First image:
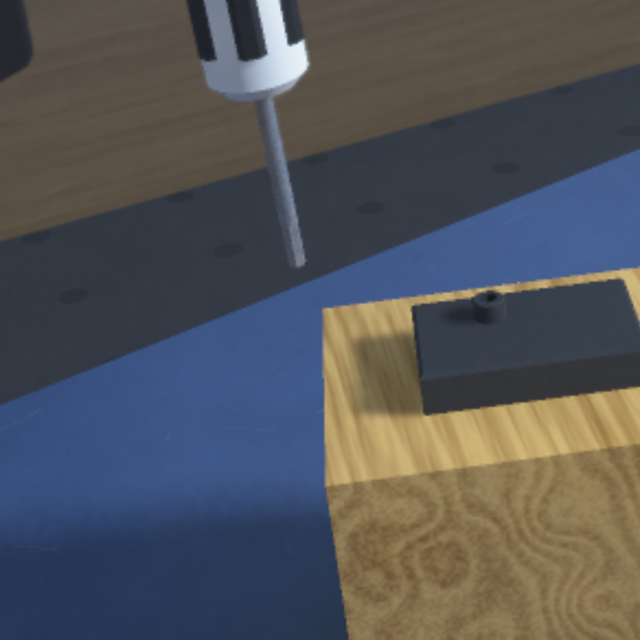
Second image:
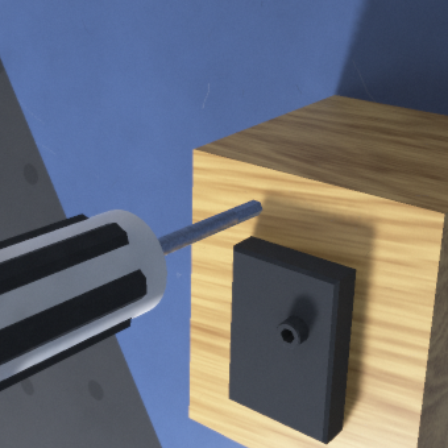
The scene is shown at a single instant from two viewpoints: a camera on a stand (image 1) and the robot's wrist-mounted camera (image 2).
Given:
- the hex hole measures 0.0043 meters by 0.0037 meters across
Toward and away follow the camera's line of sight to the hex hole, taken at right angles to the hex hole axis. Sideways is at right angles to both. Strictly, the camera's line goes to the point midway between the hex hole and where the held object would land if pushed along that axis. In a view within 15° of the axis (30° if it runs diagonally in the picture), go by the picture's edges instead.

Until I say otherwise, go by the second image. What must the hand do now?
Tilt the gripped driver's back end 2° down in the image, pivoting on its leading end. Twist it 3° counterclockwise, as seen from its back end. Move the gripped driver 30.3 mm down in the image and 26.3 mm away from the camera. Then slide it straight in.

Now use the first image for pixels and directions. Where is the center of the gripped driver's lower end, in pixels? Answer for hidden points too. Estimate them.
[297, 264]

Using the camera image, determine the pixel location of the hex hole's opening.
[488, 297]

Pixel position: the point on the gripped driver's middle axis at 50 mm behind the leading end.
[252, 48]

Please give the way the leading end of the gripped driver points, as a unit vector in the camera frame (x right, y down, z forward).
[0.14, 0.91, 0.38]

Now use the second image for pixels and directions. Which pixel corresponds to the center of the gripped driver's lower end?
[256, 207]

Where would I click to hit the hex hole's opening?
[287, 335]

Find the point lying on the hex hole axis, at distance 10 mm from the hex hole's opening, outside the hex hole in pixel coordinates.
[266, 351]

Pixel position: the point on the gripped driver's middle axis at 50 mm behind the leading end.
[107, 269]

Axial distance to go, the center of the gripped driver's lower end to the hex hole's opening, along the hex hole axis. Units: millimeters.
14.8 mm

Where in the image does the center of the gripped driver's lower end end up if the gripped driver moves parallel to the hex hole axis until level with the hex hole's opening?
[290, 189]

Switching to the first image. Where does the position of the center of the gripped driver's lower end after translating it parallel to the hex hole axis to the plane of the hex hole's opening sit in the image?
[306, 324]

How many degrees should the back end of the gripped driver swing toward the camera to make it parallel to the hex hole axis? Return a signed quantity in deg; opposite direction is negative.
-1
